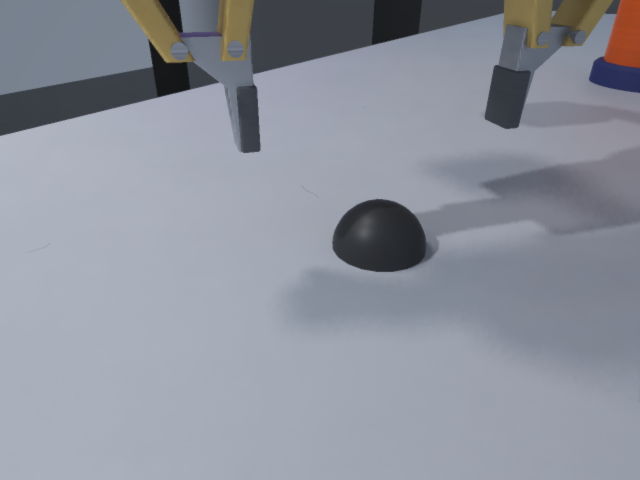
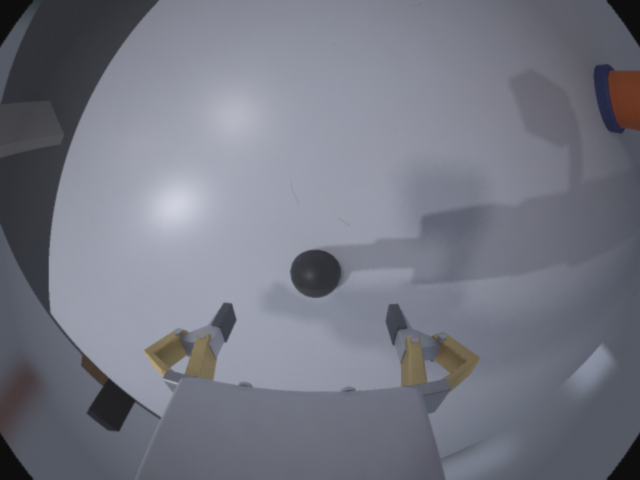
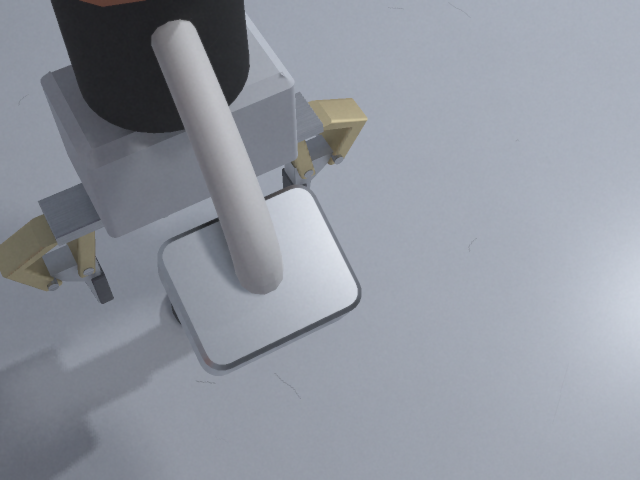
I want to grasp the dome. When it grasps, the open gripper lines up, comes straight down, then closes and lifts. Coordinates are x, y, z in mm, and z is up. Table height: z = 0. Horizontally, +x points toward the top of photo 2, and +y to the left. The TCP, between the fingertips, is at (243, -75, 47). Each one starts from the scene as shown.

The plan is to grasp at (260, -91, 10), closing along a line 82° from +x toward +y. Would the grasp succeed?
No.

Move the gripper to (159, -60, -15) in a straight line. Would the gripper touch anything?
Yes.
